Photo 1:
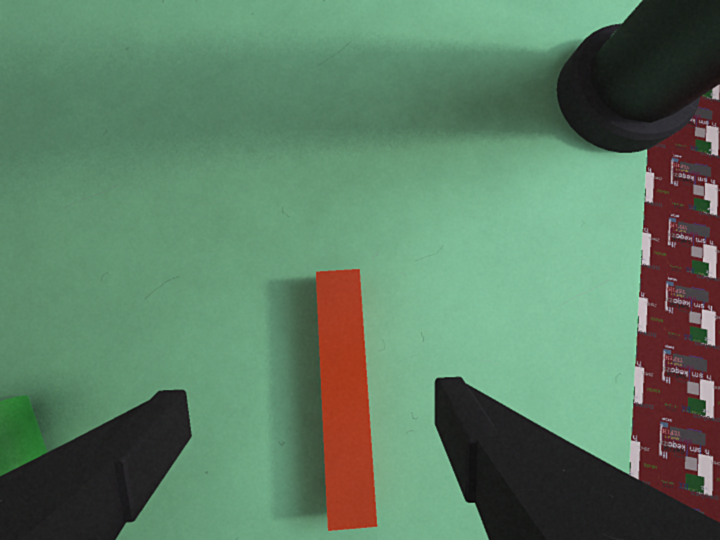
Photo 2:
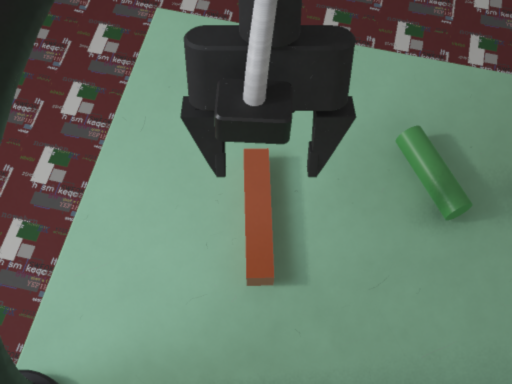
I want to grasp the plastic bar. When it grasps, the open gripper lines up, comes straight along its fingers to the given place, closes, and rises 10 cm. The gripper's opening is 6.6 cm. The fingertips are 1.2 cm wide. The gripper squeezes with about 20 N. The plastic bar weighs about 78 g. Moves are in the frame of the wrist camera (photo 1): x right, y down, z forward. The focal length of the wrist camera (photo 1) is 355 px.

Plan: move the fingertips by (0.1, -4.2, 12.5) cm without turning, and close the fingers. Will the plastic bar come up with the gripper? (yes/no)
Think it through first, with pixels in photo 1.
Open fingertips: (287, 264) and (393, 260)
Their height above the table: 1.3 cm
Way in: clear.
The fingers overlap it by 1.4 cm from their tips.
Width at the pads: 2.5 cm
Once gripped, the pads press on it head-on.
Weight: about 78 g
Center of mass: (345, 388)
The pads can hold that.
Answer: yes

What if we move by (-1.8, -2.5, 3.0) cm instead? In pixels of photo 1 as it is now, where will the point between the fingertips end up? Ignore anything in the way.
(273, 305)

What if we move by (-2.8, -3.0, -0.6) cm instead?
(199, 297)

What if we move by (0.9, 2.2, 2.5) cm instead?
(348, 442)

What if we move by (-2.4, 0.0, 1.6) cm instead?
(244, 387)

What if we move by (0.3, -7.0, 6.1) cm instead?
(338, 197)

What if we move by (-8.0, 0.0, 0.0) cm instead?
(19, 407)

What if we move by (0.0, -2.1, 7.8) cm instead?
(334, 303)

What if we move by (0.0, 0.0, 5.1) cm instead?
(329, 359)
